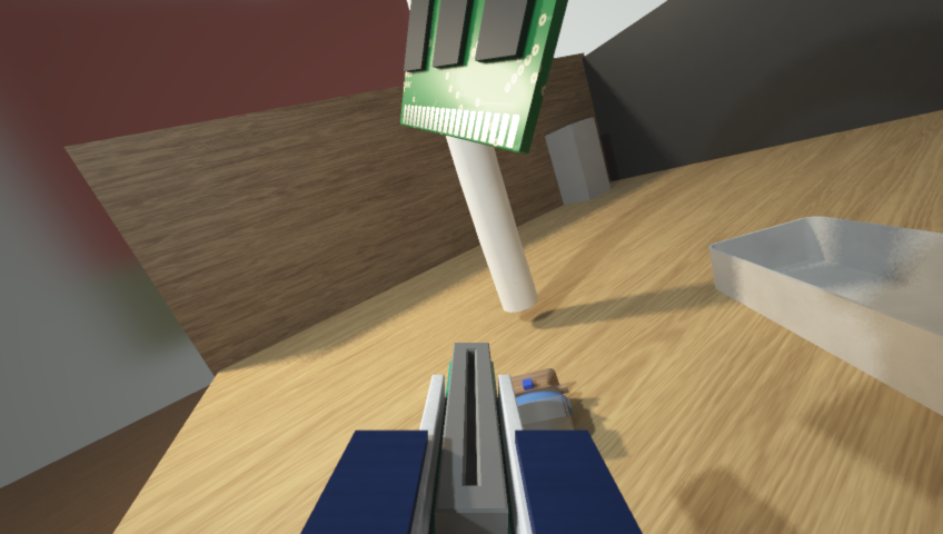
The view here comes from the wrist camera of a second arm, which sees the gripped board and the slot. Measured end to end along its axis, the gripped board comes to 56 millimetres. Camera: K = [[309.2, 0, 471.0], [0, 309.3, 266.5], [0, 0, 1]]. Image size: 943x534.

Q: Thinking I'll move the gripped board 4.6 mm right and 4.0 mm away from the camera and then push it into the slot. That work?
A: Not yet. Swing the gripped board's rear end 11 deg left and 9 deg away from the camera, pivoting on its leading end. Roll it 32 deg clockwise, as seen from its rear end. Then make that move, and guide it straight in.
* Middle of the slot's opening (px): (471, 396)
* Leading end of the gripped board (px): (445, 135)
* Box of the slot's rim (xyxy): [465, 349, 477, 482]
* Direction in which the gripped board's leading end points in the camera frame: [-0.20, 0.90, 0.38]
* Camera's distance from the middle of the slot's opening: 7.6 cm
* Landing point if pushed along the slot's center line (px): (450, 409)
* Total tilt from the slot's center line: 14 deg
